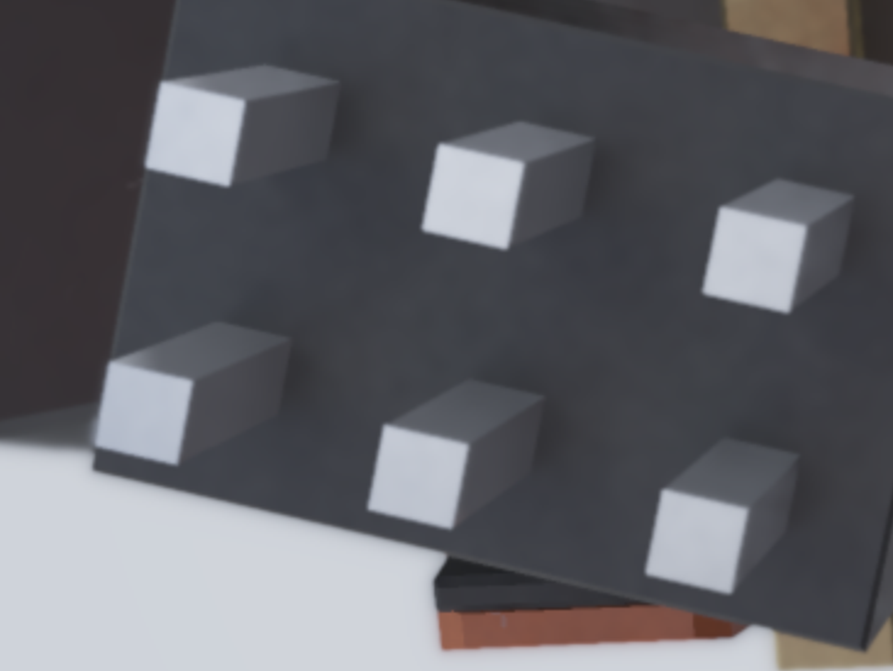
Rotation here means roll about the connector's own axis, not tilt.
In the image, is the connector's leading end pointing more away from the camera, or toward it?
Toward
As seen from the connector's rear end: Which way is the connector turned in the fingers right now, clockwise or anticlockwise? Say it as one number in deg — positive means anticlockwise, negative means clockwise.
14.9
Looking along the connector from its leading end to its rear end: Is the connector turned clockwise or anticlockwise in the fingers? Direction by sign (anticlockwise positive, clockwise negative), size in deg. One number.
-14.9
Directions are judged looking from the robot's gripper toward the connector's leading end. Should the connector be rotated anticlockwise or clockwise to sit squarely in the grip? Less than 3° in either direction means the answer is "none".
Clockwise
